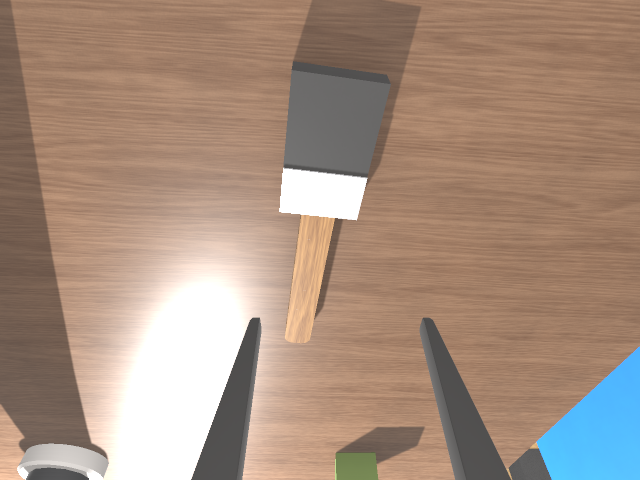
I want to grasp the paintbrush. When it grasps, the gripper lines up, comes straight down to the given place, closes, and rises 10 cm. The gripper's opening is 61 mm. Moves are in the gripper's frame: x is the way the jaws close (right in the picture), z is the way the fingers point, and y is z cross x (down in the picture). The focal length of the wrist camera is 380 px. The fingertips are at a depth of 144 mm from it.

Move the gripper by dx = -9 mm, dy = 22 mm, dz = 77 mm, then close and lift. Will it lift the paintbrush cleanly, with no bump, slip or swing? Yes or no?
Yes

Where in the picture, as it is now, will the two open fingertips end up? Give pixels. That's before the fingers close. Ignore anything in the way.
(263, 235) and (369, 236)

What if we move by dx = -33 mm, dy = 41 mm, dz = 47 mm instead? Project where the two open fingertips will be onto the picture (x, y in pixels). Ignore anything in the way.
(216, 298) and (328, 298)

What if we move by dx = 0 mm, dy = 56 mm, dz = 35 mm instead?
(277, 333) and (388, 333)

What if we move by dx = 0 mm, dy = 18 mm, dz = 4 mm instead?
(265, 341) and (410, 341)

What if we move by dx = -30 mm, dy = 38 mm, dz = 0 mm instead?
(200, 375) and (337, 375)

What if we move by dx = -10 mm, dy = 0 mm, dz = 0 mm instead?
(233, 323) and (393, 323)

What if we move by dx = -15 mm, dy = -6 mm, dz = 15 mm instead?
(225, 281) and (378, 282)

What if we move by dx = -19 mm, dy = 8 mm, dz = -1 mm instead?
(214, 339) and (370, 339)

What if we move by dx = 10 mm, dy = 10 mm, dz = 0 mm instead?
(287, 339) and (440, 339)
